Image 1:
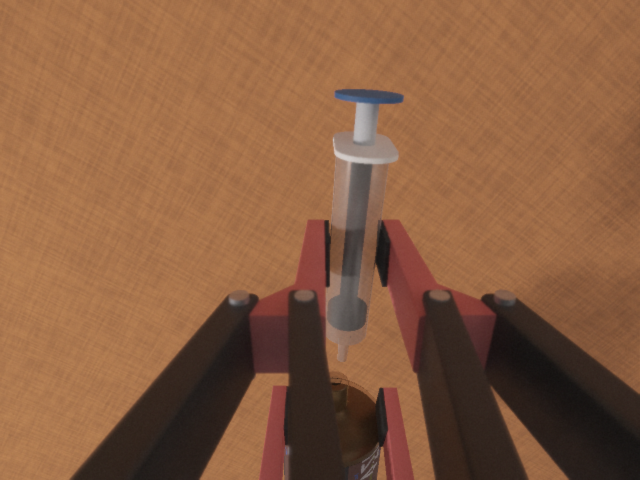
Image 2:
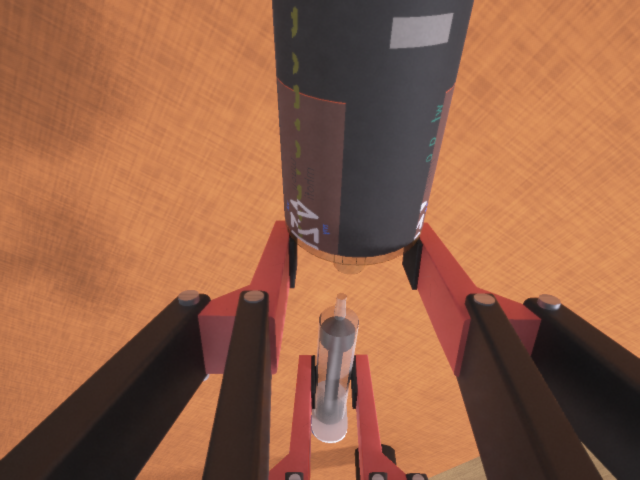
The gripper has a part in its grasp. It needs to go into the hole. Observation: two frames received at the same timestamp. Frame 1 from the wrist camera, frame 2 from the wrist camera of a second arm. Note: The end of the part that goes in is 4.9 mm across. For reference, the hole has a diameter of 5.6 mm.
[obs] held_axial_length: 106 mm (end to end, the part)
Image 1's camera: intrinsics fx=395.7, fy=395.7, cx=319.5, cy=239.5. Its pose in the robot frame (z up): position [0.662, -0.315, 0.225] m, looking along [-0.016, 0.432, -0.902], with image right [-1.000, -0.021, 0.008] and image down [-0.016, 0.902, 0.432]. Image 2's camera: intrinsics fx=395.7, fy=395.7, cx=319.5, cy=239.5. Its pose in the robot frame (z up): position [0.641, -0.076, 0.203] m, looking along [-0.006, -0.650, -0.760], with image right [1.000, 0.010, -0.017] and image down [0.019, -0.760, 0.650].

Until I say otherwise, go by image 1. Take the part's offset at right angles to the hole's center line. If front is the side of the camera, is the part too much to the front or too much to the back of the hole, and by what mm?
Too much to the front, 3 mm.

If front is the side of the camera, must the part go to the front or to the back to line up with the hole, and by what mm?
To the back, 3 mm.

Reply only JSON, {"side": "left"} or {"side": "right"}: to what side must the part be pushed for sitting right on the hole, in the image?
{"side": "left"}

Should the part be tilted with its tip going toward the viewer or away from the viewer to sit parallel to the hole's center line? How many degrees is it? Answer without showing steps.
1 degree toward

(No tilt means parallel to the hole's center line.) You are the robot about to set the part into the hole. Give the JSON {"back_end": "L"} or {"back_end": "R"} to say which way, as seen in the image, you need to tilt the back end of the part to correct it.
{"back_end": "L"}
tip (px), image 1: (342, 358)
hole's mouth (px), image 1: (335, 380)
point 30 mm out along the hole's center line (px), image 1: (337, 326)
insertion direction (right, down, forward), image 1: [-0.02, 0.90, 0.44]
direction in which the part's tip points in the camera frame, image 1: [-0.05, 0.89, 0.46]
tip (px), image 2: (341, 296)
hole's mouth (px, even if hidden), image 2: (349, 264)
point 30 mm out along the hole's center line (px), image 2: (345, 314)
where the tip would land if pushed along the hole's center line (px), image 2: (343, 269)
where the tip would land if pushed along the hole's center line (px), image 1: (340, 385)
